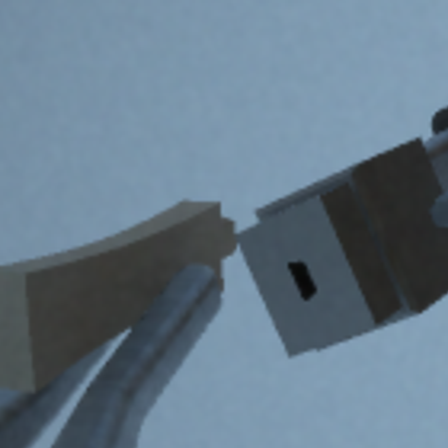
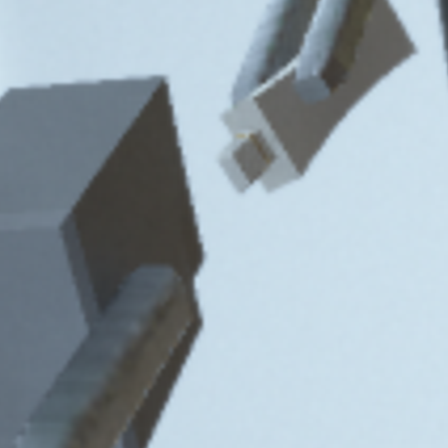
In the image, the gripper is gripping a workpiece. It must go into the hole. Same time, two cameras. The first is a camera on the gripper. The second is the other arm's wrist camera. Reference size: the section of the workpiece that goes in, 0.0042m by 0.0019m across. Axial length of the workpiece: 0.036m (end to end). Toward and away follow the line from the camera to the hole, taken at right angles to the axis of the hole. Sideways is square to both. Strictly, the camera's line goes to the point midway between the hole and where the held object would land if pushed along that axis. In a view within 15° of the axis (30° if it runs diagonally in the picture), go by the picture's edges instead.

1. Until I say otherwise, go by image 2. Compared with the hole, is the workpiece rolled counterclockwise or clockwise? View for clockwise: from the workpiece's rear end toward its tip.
clockwise
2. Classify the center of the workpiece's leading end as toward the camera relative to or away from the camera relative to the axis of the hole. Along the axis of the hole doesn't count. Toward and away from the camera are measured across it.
away
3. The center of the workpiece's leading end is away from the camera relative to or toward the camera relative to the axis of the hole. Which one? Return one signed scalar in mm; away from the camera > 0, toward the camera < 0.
2.9
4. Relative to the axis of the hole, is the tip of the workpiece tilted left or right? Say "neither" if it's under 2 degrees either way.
left
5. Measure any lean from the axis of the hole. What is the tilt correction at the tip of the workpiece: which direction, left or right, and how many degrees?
Right, 9°
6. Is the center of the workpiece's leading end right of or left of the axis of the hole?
right
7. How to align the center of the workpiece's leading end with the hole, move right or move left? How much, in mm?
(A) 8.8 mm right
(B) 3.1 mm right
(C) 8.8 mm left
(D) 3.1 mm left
C
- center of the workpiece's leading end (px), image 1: x=228, y=236
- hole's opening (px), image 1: x=303, y=279
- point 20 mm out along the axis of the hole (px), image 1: x=197, y=342
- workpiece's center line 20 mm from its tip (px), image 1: x=122, y=280
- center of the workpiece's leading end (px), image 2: x=234, y=173
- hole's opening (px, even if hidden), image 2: x=106, y=174
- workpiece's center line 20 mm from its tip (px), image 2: x=323, y=83
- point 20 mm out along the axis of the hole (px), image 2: x=180, y=69
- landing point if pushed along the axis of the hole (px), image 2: x=186, y=261
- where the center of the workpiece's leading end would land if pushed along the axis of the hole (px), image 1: x=307, y=198
